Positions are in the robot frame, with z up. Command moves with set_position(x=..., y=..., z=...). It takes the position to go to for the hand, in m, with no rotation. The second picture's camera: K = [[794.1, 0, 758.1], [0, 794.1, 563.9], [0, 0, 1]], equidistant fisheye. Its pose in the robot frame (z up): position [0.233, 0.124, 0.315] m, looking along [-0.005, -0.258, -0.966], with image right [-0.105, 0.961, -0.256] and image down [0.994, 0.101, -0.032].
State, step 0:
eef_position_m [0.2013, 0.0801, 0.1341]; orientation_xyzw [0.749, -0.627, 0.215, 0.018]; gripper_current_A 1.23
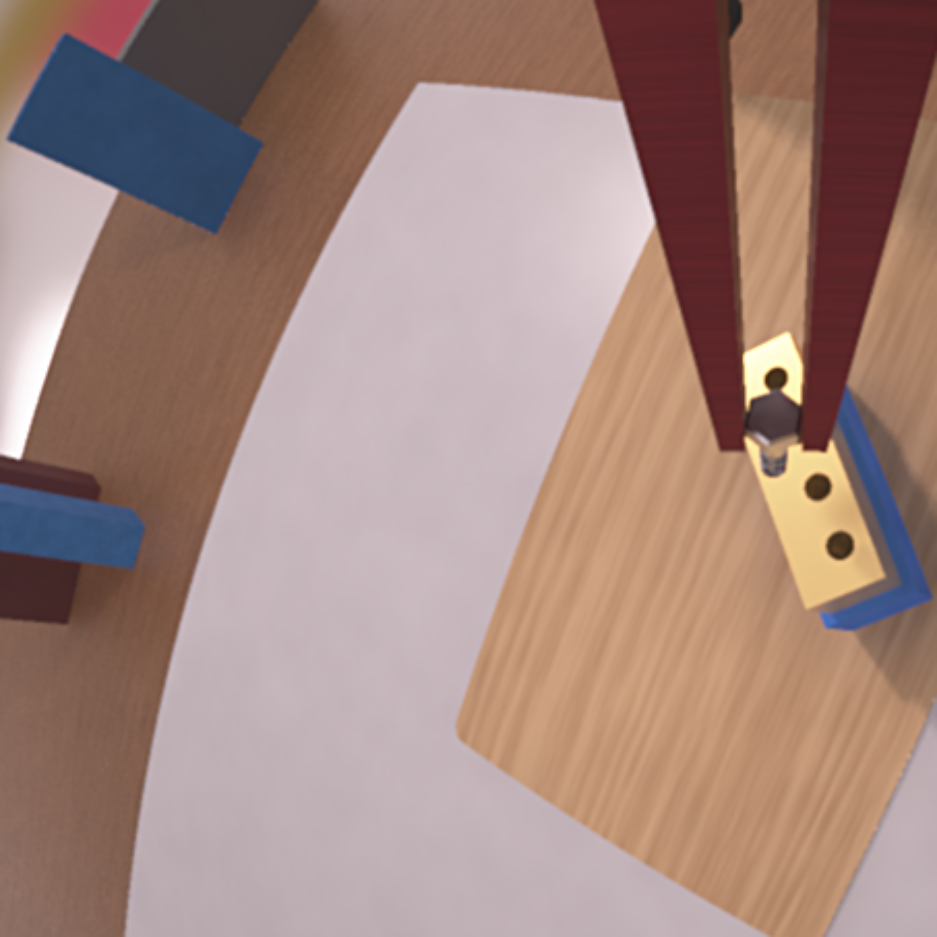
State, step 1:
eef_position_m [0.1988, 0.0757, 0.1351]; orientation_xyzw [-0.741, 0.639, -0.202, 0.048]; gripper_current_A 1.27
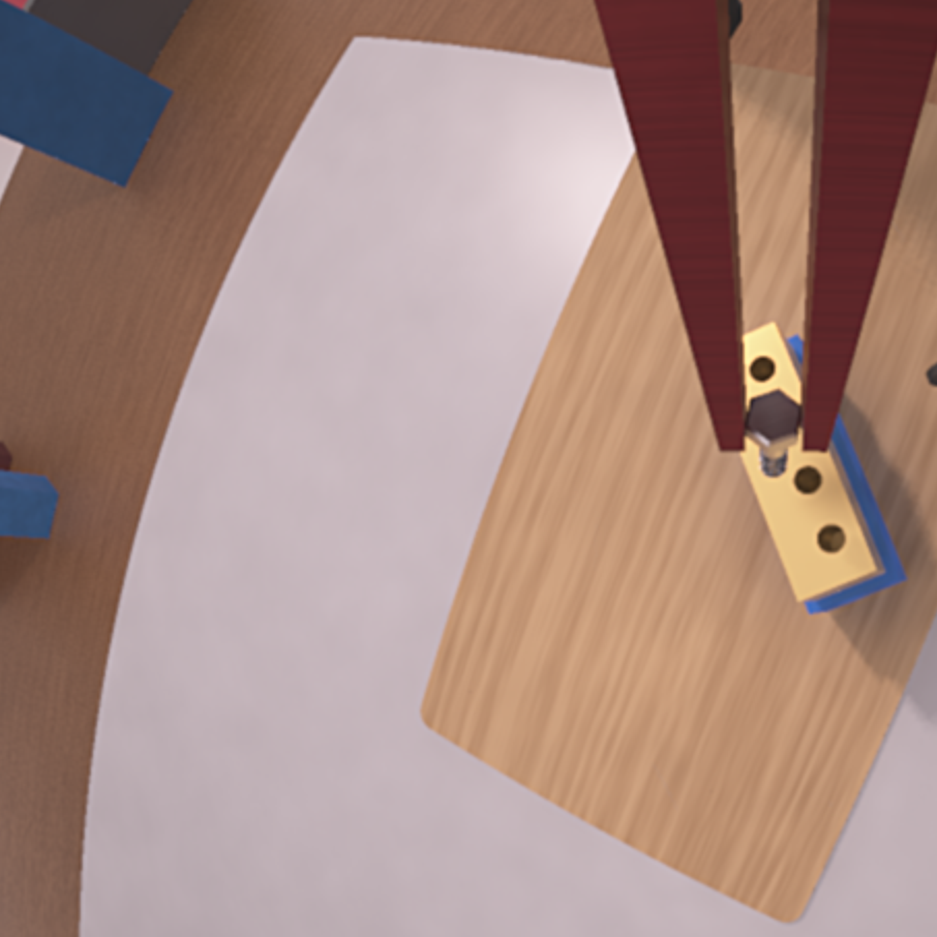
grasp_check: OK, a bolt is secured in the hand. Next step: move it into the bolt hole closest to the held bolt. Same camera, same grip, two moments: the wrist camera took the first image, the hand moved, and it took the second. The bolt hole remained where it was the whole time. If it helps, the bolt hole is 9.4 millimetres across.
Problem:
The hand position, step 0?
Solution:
[0.2013, 0.0801, 0.1341]
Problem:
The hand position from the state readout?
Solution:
[0.1988, 0.0757, 0.1351]
